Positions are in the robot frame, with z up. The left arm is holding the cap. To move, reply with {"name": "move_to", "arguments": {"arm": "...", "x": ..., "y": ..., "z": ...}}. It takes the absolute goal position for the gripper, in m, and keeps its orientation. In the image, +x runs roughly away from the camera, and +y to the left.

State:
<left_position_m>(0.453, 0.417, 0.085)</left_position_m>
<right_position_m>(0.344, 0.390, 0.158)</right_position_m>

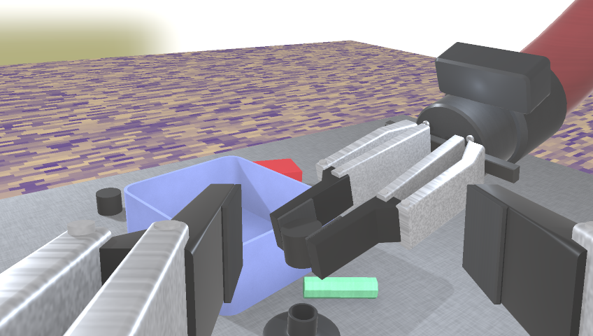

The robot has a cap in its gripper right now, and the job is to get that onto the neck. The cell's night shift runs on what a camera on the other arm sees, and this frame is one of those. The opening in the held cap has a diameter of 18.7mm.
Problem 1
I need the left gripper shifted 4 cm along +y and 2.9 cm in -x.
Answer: {"name": "move_to", "arguments": {"arm": "left", "x": 0.424, "y": 0.457, "z": 0.085}}
